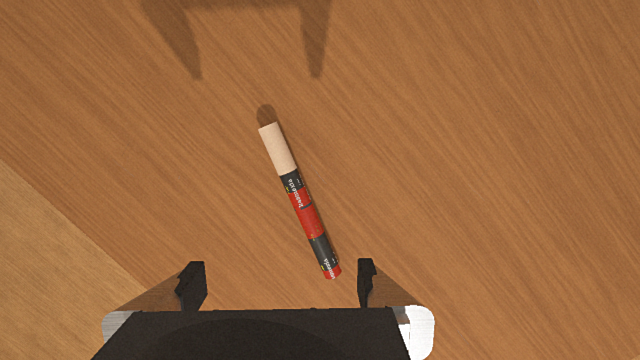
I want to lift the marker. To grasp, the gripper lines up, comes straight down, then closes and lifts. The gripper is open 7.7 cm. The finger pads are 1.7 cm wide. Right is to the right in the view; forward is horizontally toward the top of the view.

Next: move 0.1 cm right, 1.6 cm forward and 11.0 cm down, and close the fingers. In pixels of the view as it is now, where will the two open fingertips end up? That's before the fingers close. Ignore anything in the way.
[251, 191] and [343, 189]

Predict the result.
It's held firmly, and lifts cleanly.

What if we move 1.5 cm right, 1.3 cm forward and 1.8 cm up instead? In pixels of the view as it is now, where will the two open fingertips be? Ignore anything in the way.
[224, 273] and [397, 270]

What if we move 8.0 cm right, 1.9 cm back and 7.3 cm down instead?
[348, 248] and [450, 246]

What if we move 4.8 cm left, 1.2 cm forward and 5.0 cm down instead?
[157, 220] and [274, 218]

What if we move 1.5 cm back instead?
[209, 303] and [356, 301]

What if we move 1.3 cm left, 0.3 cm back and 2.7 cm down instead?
[201, 259] and [329, 257]

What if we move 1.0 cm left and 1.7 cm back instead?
[190, 307] and [338, 304]

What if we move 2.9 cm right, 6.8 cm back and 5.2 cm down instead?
[279, 324] and [385, 322]

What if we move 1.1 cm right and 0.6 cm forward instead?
[227, 267] and [378, 265]
